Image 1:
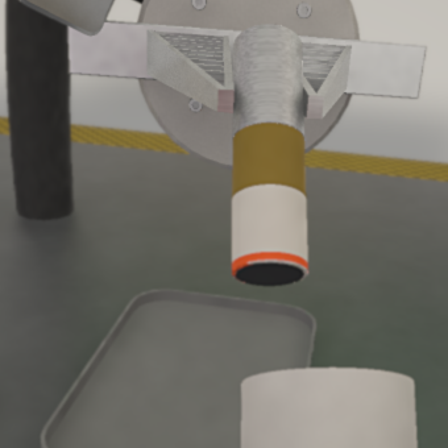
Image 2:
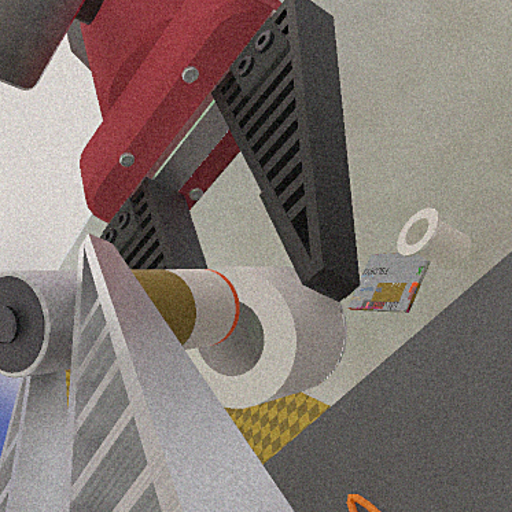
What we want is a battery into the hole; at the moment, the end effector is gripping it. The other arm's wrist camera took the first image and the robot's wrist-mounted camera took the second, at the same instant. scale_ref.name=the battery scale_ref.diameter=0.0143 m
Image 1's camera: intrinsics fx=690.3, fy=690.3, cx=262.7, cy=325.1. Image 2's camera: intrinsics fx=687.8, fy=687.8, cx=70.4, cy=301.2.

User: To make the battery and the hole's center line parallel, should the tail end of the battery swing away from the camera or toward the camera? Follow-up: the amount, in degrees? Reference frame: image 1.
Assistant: toward, 1.0°

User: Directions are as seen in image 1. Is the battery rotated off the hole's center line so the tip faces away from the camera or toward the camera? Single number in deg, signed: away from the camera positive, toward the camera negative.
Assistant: -1.0

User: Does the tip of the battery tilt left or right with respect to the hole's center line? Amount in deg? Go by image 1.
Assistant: right, 0.9°

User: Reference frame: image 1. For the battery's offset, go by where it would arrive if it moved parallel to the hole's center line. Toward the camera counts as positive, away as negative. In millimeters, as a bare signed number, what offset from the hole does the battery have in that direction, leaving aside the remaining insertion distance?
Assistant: 0.7

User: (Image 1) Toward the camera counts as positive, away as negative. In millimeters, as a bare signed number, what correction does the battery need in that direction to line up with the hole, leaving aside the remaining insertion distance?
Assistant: -0.7
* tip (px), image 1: (269, 275)
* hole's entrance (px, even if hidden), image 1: (327, 384)
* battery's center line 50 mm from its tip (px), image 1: (267, 46)
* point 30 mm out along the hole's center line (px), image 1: (324, 228)
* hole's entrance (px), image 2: (228, 337)
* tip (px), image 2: (205, 307)
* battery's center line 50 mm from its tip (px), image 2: (8, 324)
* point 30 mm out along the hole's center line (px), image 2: (144, 349)
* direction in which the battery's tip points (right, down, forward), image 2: [0.67, -0.04, 0.74]
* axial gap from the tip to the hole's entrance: 20.4 mm
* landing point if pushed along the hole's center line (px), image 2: (259, 303)
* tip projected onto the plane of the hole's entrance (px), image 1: (269, 383)
